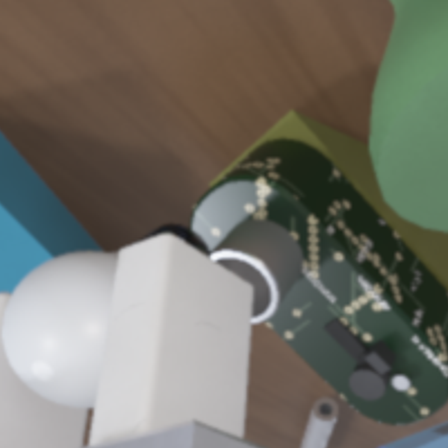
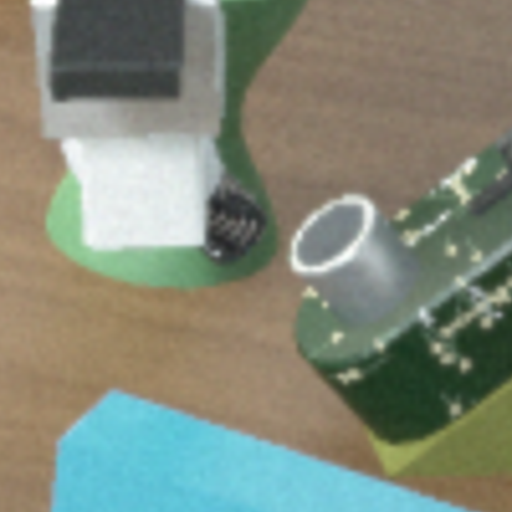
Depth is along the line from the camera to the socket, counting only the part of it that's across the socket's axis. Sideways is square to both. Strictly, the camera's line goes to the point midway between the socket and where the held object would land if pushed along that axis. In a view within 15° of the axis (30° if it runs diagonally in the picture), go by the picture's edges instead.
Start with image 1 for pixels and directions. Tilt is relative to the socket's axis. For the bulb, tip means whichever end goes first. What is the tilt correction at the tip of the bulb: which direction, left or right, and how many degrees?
Left, 2.6°
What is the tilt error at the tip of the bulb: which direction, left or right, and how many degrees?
Right, 2.6°
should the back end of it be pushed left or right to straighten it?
right
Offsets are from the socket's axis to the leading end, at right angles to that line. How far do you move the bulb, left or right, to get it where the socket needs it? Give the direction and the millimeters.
11.1 mm right
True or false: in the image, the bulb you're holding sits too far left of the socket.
True
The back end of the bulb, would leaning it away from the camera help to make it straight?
Yes
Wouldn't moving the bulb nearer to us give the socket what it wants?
No
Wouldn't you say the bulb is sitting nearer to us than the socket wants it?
Yes
